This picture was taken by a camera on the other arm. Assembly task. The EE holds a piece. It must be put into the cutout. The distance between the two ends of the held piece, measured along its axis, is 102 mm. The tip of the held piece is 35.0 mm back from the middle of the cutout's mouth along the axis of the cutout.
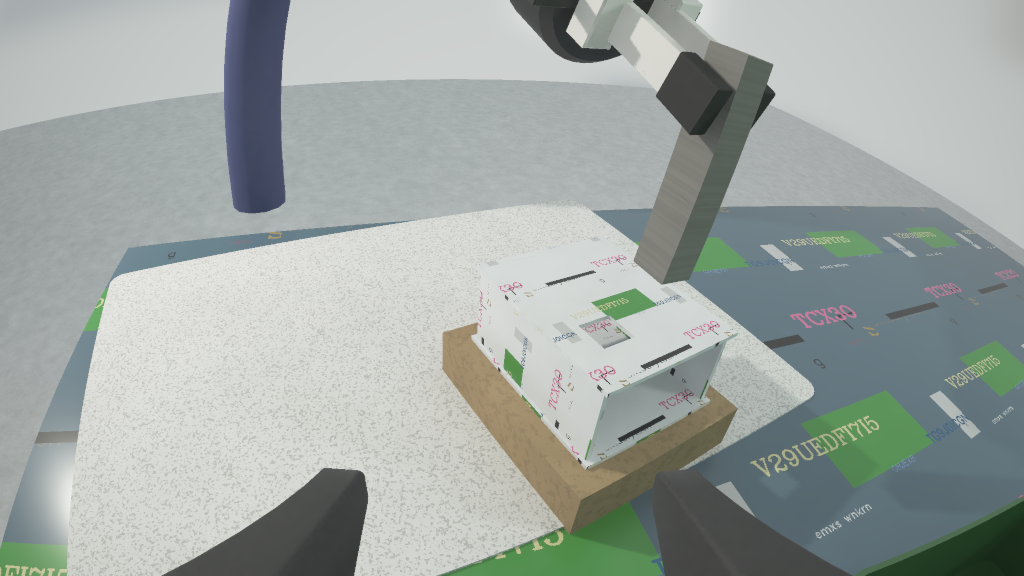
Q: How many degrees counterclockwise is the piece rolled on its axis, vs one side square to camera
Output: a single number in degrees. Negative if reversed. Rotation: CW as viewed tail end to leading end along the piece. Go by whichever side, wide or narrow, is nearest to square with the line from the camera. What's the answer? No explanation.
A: -34
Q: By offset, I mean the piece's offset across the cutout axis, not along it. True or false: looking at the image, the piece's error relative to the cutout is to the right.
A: True
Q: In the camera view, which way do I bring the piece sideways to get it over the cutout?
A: To the left
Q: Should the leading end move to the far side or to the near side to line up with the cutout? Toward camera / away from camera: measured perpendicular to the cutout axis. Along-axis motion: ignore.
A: Near side
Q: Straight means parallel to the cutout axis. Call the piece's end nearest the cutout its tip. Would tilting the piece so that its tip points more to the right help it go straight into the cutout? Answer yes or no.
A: yes
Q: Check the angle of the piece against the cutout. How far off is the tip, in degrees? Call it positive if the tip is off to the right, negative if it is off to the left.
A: -7°
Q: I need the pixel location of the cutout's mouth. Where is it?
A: (606, 331)
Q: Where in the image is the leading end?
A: (661, 270)
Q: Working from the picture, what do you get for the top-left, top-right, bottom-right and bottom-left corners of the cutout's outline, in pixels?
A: (578, 325), (608, 315), (635, 336), (604, 348)
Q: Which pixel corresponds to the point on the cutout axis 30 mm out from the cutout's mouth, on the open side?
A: (618, 278)
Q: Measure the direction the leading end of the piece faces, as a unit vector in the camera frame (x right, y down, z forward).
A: [-0.22, 0.82, 0.53]
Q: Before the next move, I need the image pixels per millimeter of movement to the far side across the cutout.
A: 1.2
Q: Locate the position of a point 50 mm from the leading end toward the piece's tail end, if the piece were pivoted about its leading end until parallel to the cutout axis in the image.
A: (686, 167)
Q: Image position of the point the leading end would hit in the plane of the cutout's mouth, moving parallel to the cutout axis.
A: (644, 332)
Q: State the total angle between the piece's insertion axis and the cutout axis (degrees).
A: 7°
